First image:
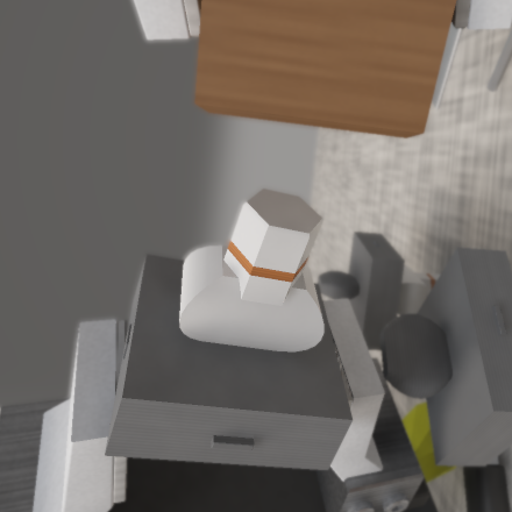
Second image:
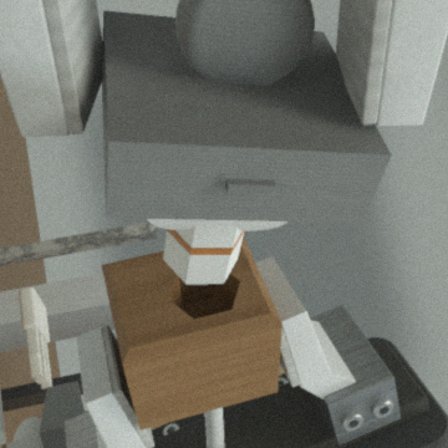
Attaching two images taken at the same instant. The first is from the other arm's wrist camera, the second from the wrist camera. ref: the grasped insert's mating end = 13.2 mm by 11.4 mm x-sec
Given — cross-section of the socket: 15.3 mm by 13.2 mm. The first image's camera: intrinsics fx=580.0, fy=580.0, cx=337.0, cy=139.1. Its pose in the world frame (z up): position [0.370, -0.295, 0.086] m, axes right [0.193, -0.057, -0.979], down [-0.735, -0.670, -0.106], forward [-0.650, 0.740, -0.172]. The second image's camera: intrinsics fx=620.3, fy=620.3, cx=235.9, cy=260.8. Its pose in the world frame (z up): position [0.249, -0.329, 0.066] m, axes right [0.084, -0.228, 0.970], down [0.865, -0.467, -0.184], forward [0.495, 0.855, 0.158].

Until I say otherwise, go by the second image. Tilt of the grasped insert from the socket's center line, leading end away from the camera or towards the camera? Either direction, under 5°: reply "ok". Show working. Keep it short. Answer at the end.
If it were straight, the grasped insert would be seen about 43° from end-on
It's seen about 45° from end-on
Its rear end leans 45 - 43 = 2° away from the camera, so its leading end points towards the camera
Answer: ok
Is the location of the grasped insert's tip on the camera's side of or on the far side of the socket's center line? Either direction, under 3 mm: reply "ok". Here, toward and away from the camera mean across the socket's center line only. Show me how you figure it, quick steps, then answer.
The second image: leading end at (200, 261), socket at (204, 289)
The first image: leading end at (285, 209), socket at (288, 99)
Let g be the gap along the axis, d the offset away from the second image's camera, and s the offset to the right in the second image
s ≈ -0.3 mm
In the second image it looks 5.0 mm out along the axis: 0.65 g + 0.76 d = 5.0
In the first image it looks 17.0 mm out along the axis: 0.94 g - 0.33 d + 0.08 s = 17.0
Solving: g = 15.7 mm, d = -6.9 mm
Answer: camera's side
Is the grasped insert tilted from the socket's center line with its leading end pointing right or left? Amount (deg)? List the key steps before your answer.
Leading end at (200, 261)
30 mm back along its center line: (228, 113)
If it were straight, that would be at (188, 115)
The difference has a component of 40.4 px right
At about 7.11 px/mm, that's 40.4 / 7.11 = 5.7 mm
Its rear end leans asin(5.7 / 30) = 11° that way, so its leading end points left
Answer: 11° left
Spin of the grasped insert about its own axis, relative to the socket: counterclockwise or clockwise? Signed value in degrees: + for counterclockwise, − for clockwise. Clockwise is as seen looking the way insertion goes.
-8
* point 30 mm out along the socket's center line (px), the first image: (266, 259)
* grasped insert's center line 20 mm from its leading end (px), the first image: (247, 309)
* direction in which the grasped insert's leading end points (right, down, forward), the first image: [0.35, -0.87, -0.35]
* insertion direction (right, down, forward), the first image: [0.16, -0.91, -0.39]
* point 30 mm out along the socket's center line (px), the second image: (195, 172)
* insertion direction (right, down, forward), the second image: [0.01, 0.68, 0.73]
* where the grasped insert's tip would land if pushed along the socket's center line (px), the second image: (204, 316)
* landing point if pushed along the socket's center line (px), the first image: (299, 116)
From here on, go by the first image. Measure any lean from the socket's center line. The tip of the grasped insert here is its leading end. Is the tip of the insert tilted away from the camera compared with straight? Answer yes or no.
yes
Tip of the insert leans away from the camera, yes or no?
Yes
